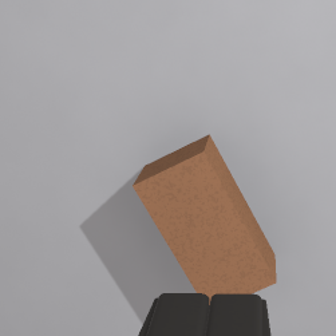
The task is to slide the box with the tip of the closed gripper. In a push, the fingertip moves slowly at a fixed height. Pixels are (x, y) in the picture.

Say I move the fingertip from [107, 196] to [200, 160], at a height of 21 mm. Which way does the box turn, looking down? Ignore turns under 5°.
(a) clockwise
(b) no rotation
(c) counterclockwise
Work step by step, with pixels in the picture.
In the picture, it goes mostly right.
The center of mass is at [209, 222]. Projected to the push's height, it's at [208, 227].
The push's line passes above the center of mass.
Pushing right, above the center of mass, turns it clockwise.
Answer: a
